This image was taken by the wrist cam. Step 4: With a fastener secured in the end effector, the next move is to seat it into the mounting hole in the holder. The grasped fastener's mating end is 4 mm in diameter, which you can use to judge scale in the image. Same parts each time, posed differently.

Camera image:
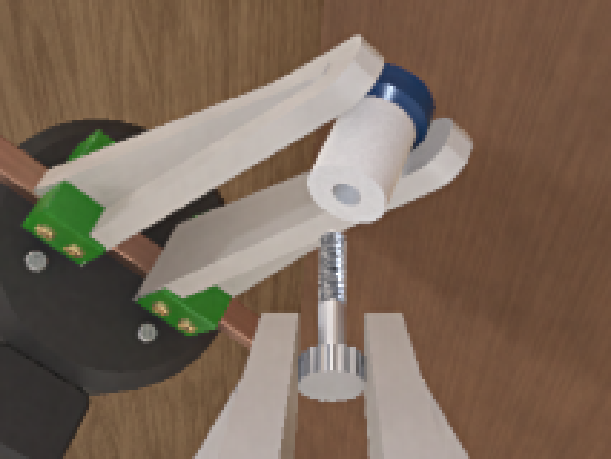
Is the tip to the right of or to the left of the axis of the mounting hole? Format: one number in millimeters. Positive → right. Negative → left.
+0.8
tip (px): (332, 238)
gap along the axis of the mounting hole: 6.8 mm

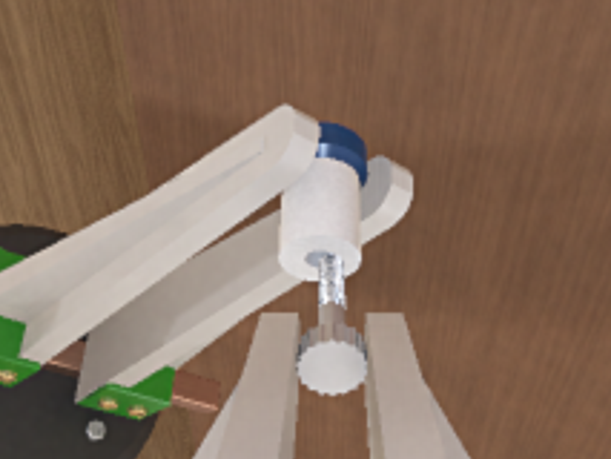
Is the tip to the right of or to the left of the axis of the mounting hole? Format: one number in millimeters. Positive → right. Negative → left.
+1.8
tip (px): (331, 263)
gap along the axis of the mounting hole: 0.8 mm

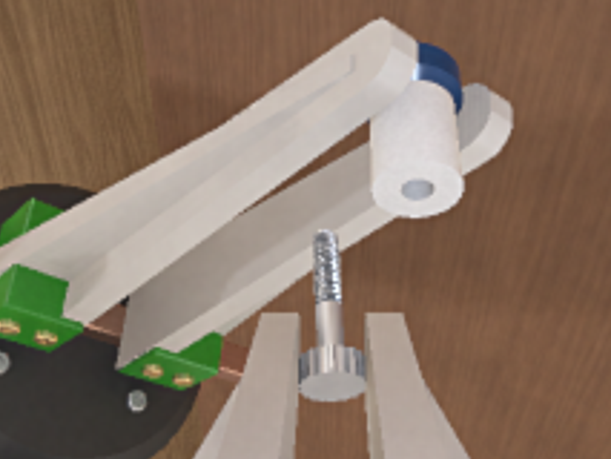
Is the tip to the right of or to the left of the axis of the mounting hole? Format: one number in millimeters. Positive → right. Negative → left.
-13.8
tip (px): (325, 237)
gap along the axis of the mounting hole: 0.2 mm

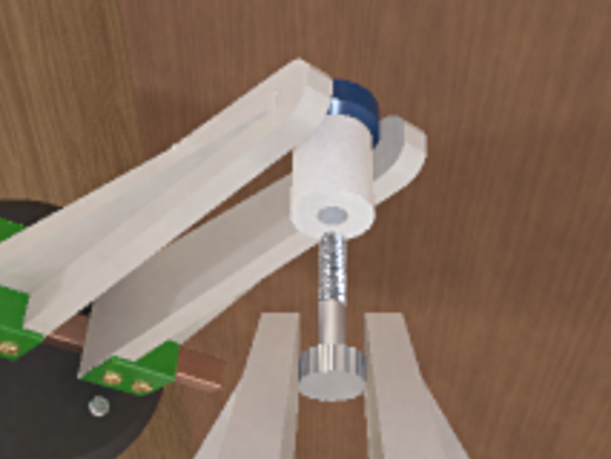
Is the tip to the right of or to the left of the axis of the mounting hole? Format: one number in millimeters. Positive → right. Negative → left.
0.0
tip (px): (332, 238)
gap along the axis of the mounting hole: 4.2 mm

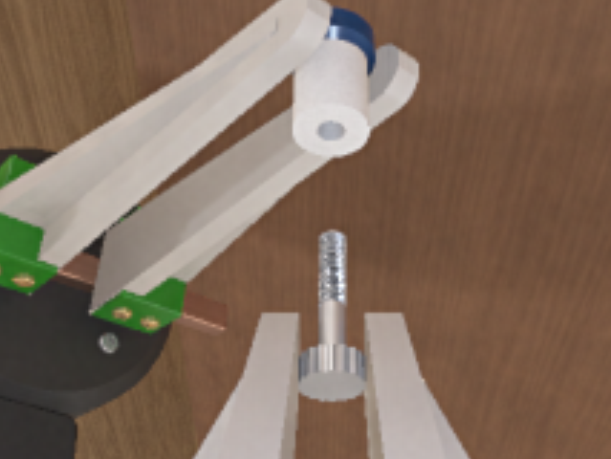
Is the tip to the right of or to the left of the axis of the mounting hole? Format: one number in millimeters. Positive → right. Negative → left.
+0.3
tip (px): (332, 238)
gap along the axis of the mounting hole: 22.3 mm

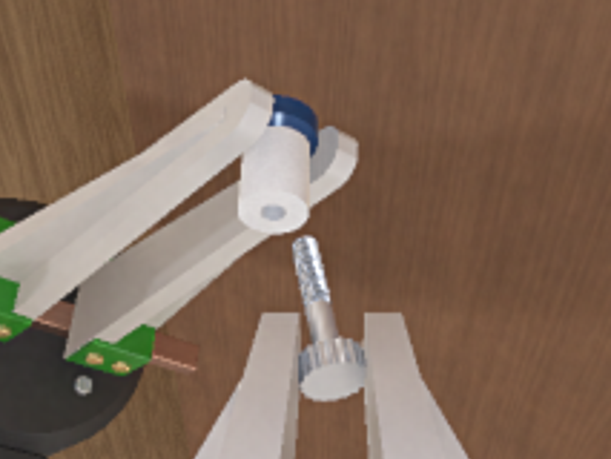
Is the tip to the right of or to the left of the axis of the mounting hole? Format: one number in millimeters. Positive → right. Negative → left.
+5.4
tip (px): (304, 244)
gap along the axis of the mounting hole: 19.7 mm
